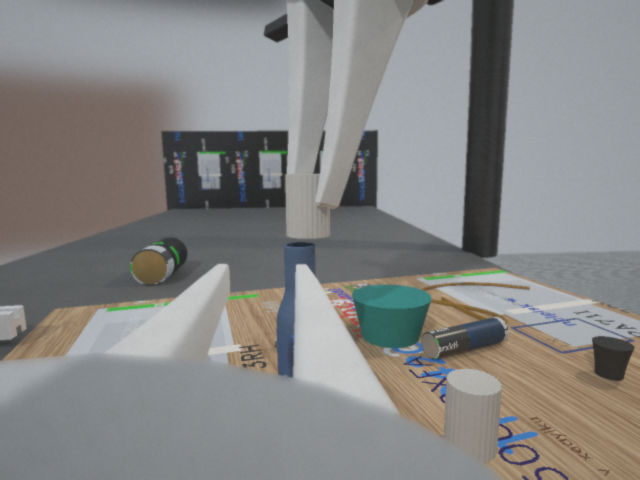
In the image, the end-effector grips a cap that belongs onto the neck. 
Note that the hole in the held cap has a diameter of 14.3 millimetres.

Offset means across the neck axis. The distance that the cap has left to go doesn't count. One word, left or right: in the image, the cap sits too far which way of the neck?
right
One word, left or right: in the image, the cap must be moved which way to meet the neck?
left
